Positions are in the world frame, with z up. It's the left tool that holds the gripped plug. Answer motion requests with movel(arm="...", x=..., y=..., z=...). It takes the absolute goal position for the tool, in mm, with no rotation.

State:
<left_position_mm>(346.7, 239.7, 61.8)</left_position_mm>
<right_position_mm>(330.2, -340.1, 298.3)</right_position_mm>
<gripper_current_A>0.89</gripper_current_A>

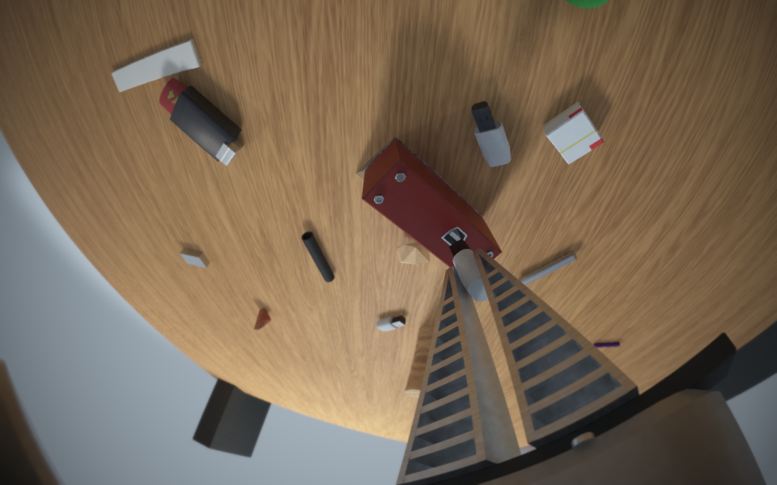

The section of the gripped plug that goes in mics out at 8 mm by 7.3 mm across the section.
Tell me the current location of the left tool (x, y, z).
(346.7, 239.7, 61.8)
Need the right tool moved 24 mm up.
movel(arm="right", x=330.2, y=-340.1, z=322.3)
